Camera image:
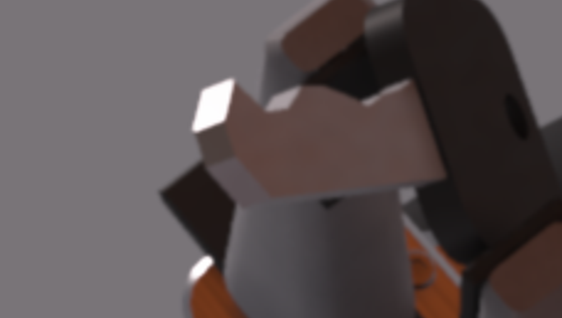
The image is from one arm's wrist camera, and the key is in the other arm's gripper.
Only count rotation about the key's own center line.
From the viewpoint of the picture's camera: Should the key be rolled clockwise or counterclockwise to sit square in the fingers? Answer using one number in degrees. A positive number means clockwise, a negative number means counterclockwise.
-24

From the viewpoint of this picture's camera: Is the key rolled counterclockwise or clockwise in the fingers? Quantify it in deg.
24° clockwise

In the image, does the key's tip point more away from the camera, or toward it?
Toward

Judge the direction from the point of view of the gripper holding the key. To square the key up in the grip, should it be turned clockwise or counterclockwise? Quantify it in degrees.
24° clockwise

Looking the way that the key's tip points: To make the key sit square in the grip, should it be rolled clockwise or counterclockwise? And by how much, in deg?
24° clockwise
